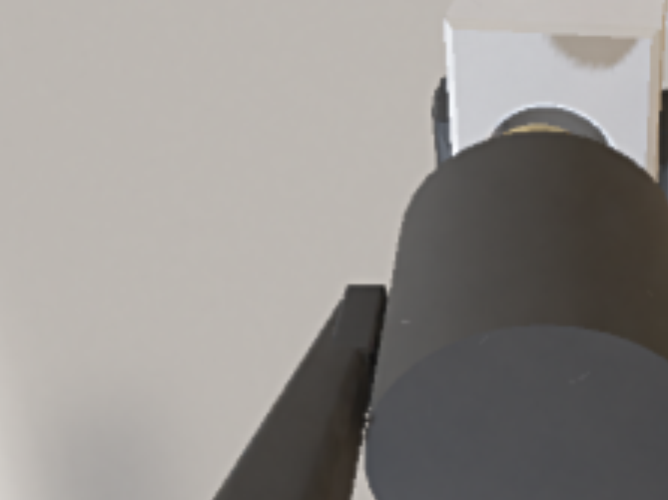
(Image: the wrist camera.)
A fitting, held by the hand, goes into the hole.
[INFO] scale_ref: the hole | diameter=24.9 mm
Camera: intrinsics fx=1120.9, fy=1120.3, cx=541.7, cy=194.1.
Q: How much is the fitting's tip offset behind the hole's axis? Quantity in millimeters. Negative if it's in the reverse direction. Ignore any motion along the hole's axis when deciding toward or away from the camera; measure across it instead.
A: -5.3
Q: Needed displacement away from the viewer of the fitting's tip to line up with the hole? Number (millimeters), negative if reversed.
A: 5.3
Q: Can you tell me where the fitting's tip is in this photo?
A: (538, 173)
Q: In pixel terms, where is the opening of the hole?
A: (549, 168)
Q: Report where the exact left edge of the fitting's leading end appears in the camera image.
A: (482, 162)
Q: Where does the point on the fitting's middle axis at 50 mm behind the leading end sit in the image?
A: (540, 363)
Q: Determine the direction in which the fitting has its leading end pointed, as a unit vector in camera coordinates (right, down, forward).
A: [-0.01, -0.54, 0.84]
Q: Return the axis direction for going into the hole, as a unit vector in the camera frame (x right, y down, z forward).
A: [0.14, -0.51, 0.85]
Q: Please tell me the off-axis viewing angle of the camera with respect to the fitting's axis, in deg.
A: 32°
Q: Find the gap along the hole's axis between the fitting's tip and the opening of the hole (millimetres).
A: 11.9 mm
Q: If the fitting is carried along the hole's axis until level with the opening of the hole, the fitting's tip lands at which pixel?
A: (547, 141)
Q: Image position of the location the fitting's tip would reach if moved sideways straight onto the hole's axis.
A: (540, 200)
